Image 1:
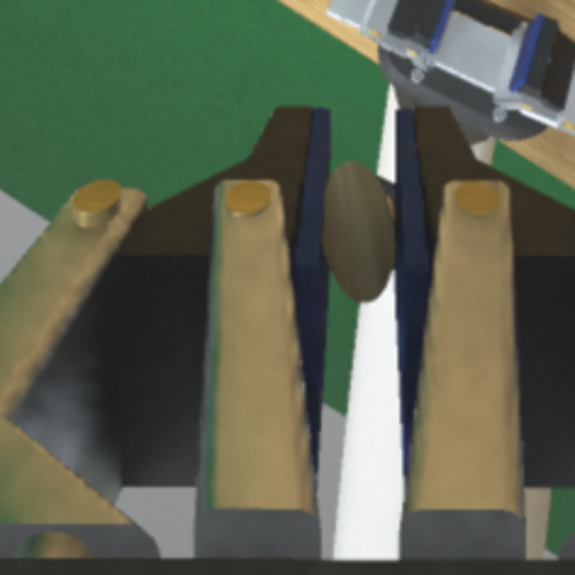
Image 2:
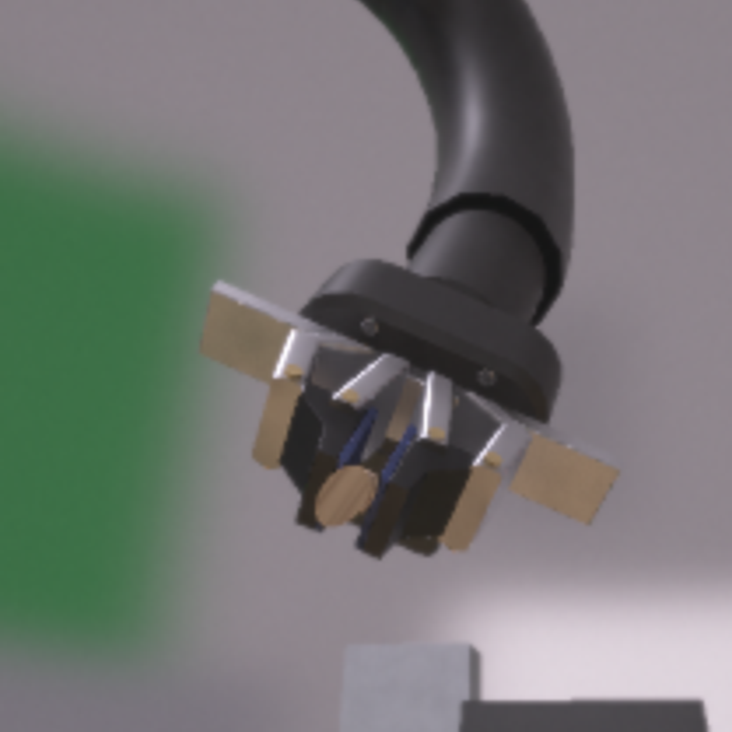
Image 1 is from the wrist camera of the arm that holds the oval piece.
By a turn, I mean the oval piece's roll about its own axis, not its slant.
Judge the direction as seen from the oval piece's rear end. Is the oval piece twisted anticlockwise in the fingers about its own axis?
Yes

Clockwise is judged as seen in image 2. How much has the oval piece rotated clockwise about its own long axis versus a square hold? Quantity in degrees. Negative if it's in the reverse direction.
+12.0
